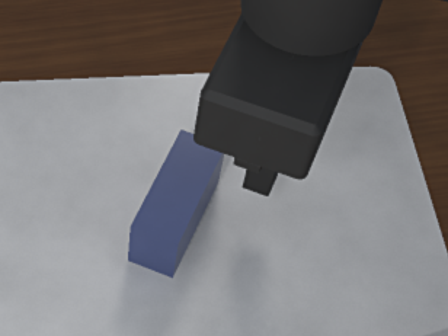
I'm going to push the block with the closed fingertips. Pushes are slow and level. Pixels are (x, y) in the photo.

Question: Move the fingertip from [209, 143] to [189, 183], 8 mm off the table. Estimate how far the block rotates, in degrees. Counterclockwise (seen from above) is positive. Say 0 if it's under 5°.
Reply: 0

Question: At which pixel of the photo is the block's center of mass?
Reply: [176, 203]

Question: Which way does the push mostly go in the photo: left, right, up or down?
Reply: down
